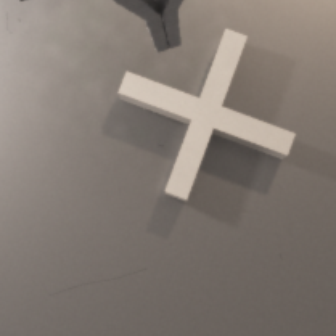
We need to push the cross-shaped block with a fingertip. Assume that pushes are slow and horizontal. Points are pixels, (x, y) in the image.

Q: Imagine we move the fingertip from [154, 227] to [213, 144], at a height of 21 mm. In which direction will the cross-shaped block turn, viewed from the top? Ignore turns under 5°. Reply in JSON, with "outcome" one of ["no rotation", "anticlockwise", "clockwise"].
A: {"outcome": "anticlockwise"}
